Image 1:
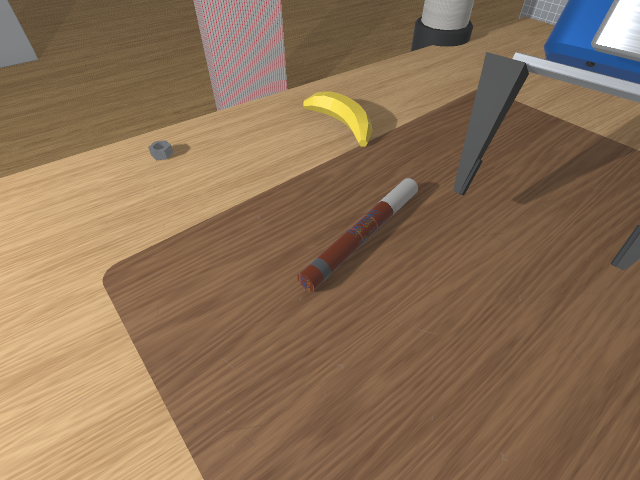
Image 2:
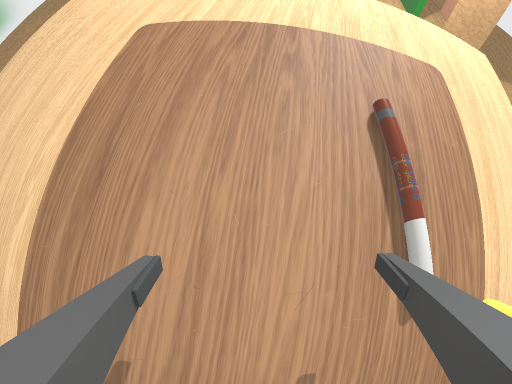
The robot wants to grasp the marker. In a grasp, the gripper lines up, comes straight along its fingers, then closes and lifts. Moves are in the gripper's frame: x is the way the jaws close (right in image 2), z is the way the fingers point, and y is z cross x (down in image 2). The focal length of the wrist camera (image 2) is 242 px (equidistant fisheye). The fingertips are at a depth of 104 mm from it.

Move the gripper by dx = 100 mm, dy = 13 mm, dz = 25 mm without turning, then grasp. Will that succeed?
Yes.

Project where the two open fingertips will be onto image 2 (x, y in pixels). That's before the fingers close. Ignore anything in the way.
[349, 259] and [463, 244]
